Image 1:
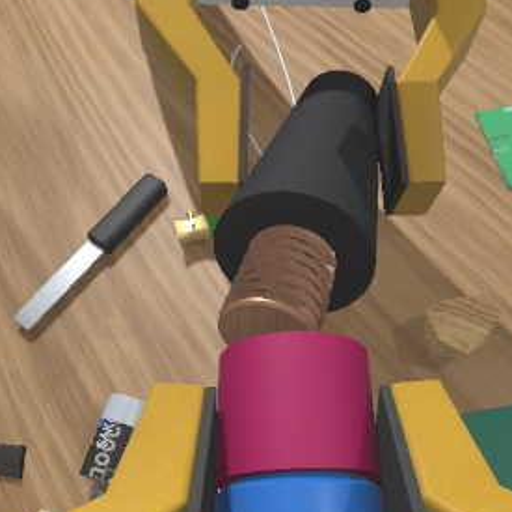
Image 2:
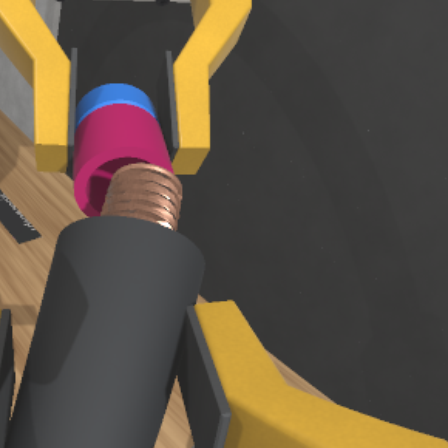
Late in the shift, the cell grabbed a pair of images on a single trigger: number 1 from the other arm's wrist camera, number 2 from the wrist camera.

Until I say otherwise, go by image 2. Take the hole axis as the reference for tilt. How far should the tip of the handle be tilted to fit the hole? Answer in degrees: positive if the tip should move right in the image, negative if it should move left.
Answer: -18°

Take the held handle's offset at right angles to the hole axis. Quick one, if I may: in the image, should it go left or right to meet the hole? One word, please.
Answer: left

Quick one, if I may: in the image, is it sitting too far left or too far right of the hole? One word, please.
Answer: right

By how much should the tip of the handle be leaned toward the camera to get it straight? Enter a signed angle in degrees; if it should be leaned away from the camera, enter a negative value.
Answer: -13°

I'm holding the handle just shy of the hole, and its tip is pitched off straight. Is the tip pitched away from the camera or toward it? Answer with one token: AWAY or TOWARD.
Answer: TOWARD

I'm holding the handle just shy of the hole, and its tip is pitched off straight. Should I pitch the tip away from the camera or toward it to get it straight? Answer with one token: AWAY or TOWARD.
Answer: AWAY

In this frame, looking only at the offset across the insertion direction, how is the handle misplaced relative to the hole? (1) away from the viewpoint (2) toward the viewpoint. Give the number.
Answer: 2

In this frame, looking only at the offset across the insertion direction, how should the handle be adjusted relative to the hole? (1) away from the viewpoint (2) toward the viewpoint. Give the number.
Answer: 1

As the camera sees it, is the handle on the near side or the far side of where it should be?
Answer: the near side
